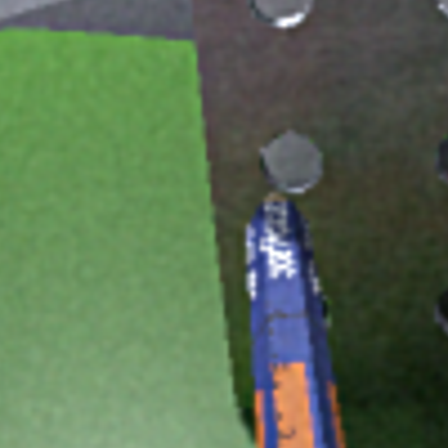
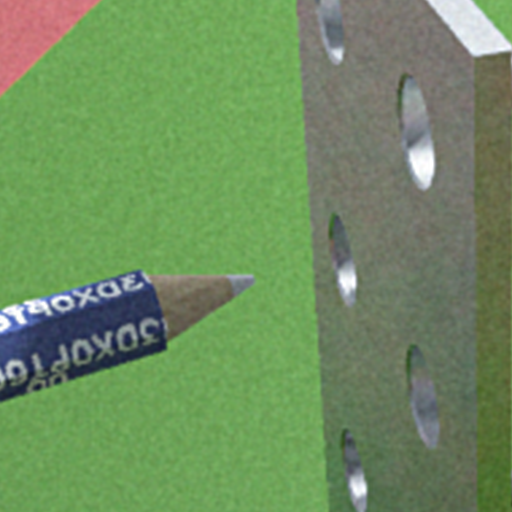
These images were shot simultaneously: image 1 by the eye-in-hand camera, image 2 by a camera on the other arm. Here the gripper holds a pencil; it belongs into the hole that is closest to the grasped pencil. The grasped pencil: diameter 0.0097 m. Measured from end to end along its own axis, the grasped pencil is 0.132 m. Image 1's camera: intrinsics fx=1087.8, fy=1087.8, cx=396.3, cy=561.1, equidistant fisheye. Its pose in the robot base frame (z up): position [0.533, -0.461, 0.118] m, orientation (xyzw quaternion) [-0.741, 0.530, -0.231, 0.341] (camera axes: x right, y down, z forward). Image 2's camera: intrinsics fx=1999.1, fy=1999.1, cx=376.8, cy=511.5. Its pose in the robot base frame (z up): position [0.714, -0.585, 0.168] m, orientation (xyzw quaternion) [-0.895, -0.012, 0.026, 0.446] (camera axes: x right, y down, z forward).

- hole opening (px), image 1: (291, 162)
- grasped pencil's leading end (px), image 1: (274, 193)
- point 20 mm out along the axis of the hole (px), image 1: (280, 206)
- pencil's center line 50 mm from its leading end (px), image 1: (291, 354)
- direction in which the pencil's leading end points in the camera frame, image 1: [-0.14, -0.69, 0.71]
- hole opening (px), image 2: (342, 260)
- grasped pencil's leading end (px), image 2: (253, 279)
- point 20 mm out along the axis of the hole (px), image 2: (172, 290)
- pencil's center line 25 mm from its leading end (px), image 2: (48, 342)
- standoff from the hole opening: 10.2 mm
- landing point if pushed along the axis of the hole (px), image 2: (338, 264)
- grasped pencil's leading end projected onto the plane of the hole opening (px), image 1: (280, 172)

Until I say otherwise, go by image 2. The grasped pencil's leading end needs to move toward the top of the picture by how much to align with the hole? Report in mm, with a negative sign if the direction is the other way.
0.4

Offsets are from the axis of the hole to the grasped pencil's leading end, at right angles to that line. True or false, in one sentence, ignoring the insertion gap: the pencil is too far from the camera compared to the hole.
True, it is too far from the camera.

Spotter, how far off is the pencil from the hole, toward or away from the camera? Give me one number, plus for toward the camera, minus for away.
-2.6 mm

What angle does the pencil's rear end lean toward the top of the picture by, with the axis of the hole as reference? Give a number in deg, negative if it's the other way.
-6

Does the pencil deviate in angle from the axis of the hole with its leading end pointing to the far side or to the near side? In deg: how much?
far side, 5 deg

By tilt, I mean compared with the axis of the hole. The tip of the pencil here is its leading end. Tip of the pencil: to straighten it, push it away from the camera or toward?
Toward
